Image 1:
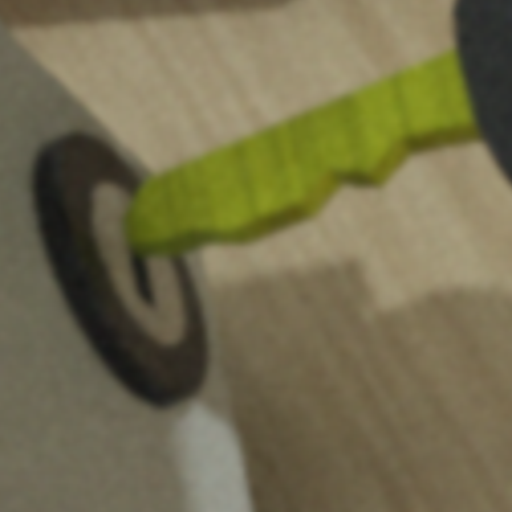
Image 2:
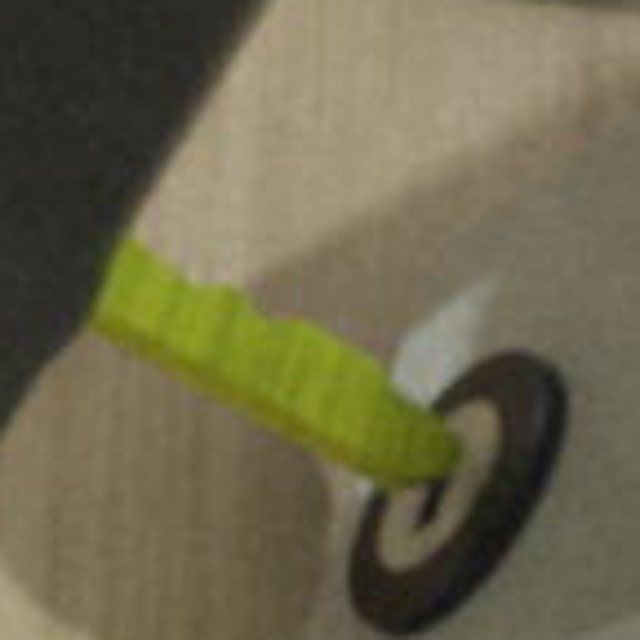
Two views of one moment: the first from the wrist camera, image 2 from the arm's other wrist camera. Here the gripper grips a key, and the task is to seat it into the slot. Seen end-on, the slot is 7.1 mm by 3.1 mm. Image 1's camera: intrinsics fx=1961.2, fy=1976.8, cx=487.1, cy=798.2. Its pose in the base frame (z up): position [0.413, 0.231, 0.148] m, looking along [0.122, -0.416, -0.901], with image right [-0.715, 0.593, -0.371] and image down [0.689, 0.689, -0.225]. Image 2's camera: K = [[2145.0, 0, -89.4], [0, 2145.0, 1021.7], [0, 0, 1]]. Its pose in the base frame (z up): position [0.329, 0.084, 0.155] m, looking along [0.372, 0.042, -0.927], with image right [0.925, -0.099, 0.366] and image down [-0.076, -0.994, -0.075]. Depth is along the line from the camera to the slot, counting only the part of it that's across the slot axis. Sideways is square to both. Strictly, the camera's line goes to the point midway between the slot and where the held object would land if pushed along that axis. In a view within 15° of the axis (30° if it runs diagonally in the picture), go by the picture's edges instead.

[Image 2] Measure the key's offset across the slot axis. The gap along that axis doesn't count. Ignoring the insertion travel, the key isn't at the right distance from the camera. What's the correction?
Move it farther from the camera.

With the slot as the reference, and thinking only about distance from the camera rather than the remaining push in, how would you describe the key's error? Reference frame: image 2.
Closer to the camera than the target

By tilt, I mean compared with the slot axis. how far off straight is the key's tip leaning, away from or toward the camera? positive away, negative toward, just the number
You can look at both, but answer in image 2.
-2°

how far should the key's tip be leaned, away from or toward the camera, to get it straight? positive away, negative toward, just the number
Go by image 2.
+2°

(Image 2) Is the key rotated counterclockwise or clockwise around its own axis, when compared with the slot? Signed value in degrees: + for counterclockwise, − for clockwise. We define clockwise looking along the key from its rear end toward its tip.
3

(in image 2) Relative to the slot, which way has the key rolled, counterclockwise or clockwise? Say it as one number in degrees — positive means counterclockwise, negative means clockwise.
3

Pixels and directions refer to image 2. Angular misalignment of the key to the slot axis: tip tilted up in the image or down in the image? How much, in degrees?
Up, 1°
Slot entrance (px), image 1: (139, 264)
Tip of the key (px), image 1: (131, 239)
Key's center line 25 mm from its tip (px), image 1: (434, 113)
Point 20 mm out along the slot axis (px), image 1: (369, 161)
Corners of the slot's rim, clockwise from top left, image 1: (121, 216), (142, 235), (156, 313), (135, 295)
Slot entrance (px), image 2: (437, 486)
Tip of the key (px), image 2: (450, 464)
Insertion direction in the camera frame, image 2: [0.87, 0.38, 0.31]
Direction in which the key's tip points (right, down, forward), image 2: [0.89, 0.38, 0.27]
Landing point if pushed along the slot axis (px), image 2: (464, 472)
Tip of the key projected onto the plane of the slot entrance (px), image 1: (117, 245)

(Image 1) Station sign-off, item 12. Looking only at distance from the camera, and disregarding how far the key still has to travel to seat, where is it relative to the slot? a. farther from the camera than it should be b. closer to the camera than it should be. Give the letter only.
b
